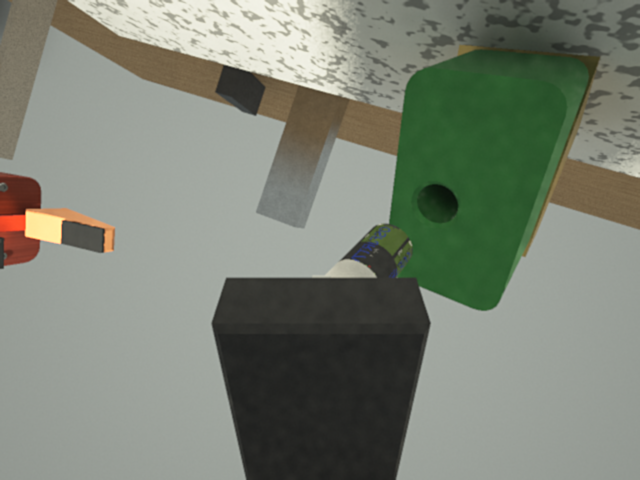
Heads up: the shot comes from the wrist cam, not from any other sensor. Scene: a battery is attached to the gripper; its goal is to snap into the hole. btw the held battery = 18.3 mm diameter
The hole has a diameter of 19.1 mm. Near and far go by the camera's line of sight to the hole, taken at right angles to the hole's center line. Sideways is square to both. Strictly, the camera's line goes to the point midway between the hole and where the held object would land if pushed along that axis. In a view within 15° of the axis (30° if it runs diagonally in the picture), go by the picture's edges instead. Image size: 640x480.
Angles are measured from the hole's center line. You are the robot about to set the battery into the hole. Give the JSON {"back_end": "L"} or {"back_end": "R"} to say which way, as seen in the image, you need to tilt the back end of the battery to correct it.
{"back_end": "L"}
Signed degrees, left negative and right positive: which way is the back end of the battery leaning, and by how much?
+3°
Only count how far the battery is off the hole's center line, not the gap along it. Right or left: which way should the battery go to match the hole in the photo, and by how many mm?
Right, 2 mm
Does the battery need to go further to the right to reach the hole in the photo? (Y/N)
Y
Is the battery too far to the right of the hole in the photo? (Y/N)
N
